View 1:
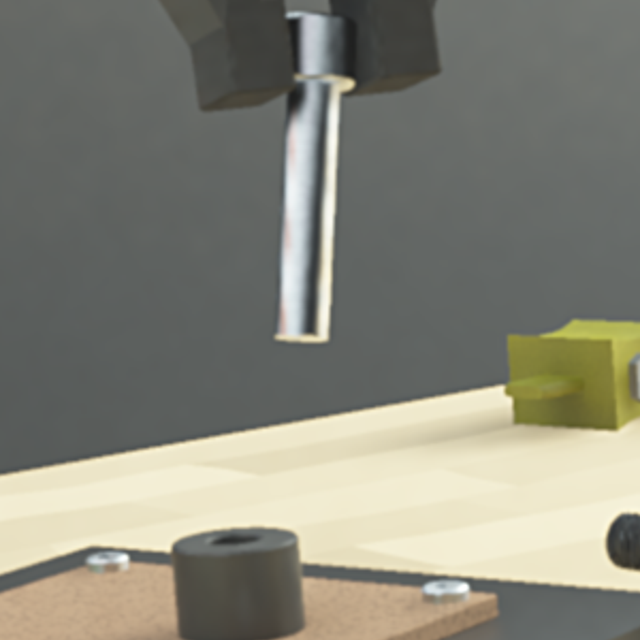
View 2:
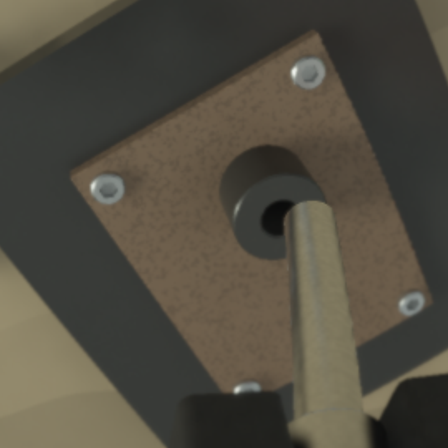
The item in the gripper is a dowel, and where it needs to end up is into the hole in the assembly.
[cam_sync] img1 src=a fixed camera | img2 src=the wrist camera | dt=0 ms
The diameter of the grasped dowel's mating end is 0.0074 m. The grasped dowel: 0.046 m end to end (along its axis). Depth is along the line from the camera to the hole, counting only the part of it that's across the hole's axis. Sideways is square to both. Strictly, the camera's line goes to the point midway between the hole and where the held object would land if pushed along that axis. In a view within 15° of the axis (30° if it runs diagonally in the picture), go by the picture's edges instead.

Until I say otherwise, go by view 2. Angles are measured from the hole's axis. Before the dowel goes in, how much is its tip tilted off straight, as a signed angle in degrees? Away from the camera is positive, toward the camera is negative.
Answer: -1.7°
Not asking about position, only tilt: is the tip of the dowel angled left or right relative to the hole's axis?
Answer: Right
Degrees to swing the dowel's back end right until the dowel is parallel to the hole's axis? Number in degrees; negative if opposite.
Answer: 14.9
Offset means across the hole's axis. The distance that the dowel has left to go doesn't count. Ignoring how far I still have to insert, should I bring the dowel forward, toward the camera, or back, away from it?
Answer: I should bring it back.
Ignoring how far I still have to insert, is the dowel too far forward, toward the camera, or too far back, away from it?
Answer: It's too far forward.
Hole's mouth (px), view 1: [234, 539]
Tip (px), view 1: [301, 338]
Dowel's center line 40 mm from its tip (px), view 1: [314, 58]
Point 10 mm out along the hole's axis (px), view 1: [228, 472]
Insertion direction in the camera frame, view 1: [0.09, 0.99, 0.13]
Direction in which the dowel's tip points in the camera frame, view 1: [-0.06, 1.00, -0.08]
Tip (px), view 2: [309, 221]
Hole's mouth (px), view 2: [281, 219]
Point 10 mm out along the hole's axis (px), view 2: [296, 246]
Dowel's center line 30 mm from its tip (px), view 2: [327, 392]
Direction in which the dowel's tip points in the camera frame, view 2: [0.20, -0.54, 0.82]
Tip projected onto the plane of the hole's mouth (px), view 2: [257, 137]
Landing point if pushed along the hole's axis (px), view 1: [318, 551]
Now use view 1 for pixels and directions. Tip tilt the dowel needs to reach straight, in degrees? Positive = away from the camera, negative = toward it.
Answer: +13.0°
